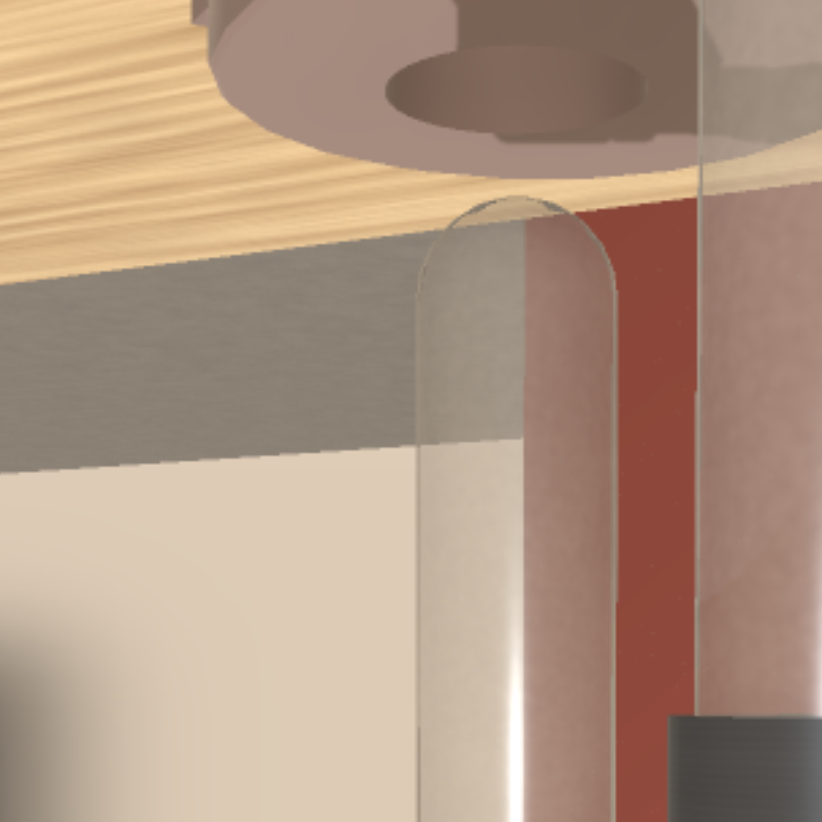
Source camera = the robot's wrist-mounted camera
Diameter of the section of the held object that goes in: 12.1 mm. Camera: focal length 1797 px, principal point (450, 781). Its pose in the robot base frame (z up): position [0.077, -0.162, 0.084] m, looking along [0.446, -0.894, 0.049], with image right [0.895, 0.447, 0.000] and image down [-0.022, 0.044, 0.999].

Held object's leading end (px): (516, 201)
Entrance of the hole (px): (516, 92)
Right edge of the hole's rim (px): (648, 91)
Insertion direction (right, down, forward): [0.00, -1.00, -0.05]
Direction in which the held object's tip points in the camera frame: [0.00, -1.00, -0.05]
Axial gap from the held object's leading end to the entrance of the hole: 6.2 mm
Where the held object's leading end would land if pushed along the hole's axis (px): (516, 97)
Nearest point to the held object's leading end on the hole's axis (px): (516, 198)

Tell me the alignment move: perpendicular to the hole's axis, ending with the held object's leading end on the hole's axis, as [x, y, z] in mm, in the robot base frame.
[-0.4, 0.6, 0.0]

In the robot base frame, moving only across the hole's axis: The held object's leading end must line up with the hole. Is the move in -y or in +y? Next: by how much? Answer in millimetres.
+y, 0.6 mm

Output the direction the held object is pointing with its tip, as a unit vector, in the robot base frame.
[0.00, 0.00, -1.00]

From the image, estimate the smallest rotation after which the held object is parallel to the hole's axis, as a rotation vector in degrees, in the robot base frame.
[0, 0, 0]

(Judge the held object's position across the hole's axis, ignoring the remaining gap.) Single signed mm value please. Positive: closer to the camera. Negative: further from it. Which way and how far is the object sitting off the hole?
-0.8

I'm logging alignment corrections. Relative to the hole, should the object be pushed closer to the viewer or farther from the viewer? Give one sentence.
It should be pushed closer to the viewer.
